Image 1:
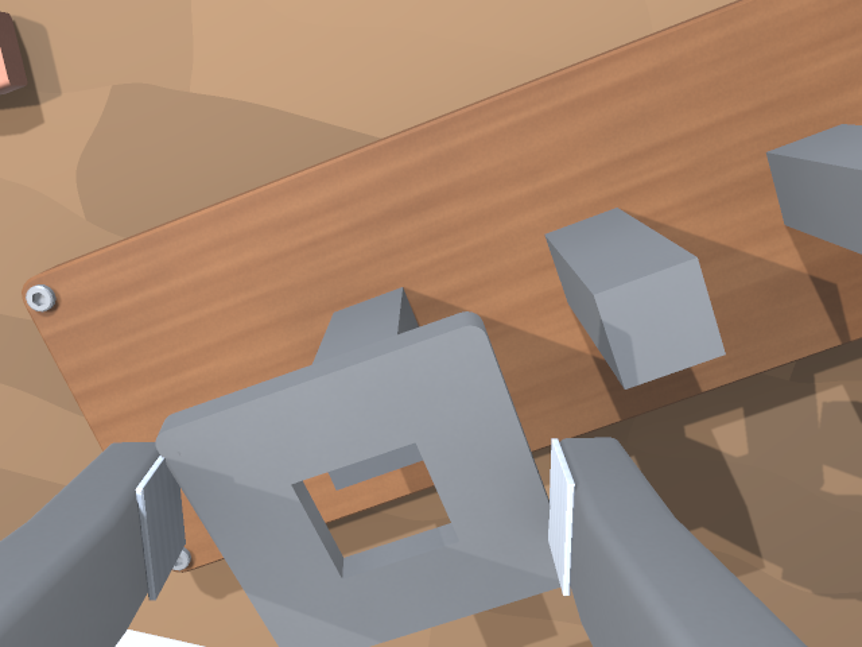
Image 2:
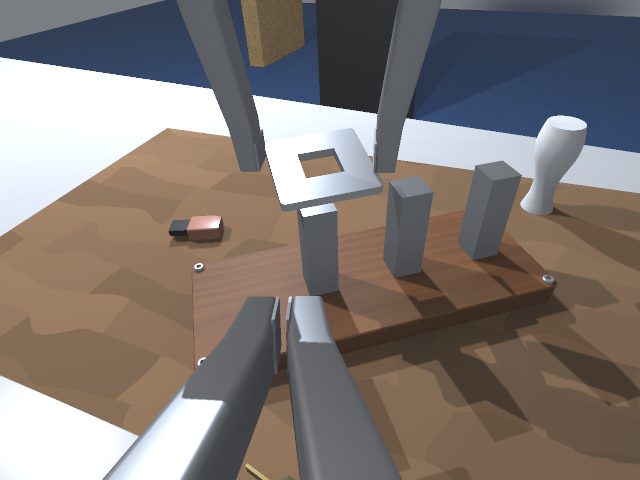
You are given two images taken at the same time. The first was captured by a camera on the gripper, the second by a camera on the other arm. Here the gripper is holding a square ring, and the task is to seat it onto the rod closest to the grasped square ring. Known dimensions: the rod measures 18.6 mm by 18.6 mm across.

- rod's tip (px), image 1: (364, 430)
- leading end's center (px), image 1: (377, 493)
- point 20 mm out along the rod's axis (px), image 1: (355, 481)
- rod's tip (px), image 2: (315, 204)
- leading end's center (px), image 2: (320, 170)
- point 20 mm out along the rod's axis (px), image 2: (313, 172)
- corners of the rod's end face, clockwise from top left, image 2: (295, 198), (327, 192), (337, 210), (303, 217)
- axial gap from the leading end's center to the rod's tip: 21.7 mm
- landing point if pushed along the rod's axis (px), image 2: (322, 205)
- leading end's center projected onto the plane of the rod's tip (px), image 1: (384, 436)

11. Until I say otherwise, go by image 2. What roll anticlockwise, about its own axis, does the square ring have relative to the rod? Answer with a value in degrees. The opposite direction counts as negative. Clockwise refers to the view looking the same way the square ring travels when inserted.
0

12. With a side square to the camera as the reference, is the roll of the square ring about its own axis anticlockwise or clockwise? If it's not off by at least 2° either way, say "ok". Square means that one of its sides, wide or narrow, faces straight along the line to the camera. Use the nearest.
anticlockwise

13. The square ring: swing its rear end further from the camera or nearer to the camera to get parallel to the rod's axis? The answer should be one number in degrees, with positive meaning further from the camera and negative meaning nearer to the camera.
10

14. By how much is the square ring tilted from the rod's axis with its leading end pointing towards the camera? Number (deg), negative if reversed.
-10

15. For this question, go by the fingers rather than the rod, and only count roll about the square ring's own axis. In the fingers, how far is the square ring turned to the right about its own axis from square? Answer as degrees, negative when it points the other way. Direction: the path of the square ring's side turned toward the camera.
20

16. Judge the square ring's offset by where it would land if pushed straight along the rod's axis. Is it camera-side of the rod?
Yes.

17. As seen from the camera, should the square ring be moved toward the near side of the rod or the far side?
far

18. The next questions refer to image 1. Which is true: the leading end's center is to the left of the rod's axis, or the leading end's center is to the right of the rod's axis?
right

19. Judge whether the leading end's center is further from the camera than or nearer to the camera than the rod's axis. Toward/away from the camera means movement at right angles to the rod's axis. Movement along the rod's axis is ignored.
further

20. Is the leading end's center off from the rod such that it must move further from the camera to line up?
no

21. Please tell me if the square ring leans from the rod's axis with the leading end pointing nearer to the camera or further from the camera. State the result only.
nearer

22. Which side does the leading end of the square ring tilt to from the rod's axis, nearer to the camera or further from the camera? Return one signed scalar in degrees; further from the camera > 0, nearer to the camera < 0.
-9
